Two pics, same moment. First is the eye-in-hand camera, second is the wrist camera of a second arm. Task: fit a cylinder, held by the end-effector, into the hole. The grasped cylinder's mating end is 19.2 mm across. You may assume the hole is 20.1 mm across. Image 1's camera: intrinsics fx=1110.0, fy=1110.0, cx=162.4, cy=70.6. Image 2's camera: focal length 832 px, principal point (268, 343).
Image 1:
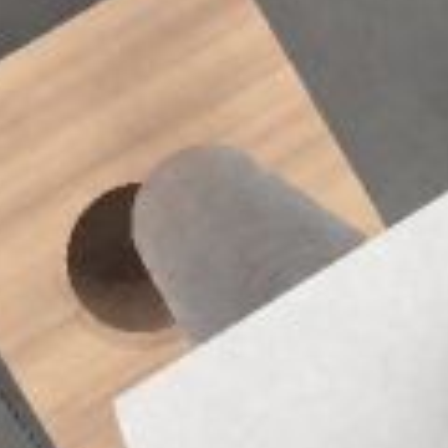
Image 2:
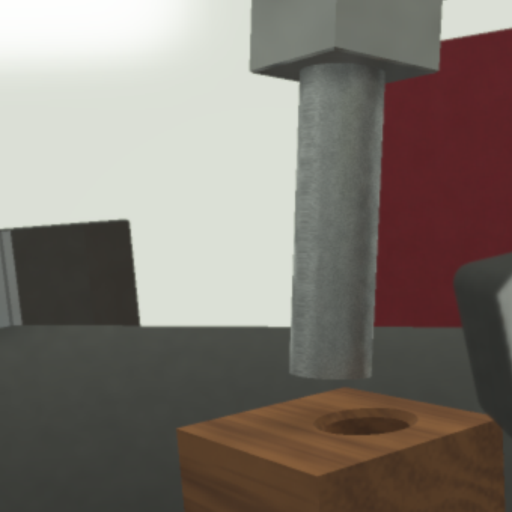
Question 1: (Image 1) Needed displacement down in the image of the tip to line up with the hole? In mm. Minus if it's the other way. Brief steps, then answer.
Tip at (208, 219), hole at (142, 259)
Gap along the axis ≈ 10.2 mm
Pushed straight in, it lands at (195, 211)
Its miss has a component of 47.6 px up in the image
Scale that way ≈ 7.56 px/mm
Offset = 47.6 / 7.56 = 6.3 mm
So: 6.3

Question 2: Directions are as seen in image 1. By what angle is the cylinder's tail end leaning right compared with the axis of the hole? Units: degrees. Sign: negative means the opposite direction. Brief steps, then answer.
Tip at (208, 219)
50 mm back along its center line: (339, 361)
If it were straight, that would be at (311, 290)
The difference has a component of 29.3 px right
At about 12.27 px/mm, that's 29.3 / 12.27 = 2.4 mm
Its tail end leans asin(2.4 / 50) = 3° that way, so its tip points left
So: 3

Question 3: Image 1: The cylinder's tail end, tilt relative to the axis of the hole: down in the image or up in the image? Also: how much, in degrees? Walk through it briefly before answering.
Tip at (208, 219)
50 mm back along its center line: (339, 361)
If it were straight, that would be at (311, 290)
The difference has a component of 72.5 px down in the image
At about 12.64 px/mm, that's 72.5 / 12.64 = 5.7 mm
Its tail end leans asin(5.7 / 50) = 7° that way, so its tip points up in the image
So: 7° down
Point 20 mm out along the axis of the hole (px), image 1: (161, 285)
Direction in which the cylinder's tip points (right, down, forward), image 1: [-0.17, -0.09, 0.98]
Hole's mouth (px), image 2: (365, 420)
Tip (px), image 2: (330, 373)
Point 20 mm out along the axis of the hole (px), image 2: (360, 334)
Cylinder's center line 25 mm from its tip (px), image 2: (334, 266)
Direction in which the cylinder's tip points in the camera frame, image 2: [-0.03, 0.99, 0.10]
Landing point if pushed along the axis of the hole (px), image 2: (332, 416)

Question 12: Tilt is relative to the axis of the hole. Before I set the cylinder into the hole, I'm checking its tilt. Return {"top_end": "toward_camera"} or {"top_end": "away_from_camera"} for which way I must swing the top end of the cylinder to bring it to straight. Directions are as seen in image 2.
{"top_end": "toward_camera"}
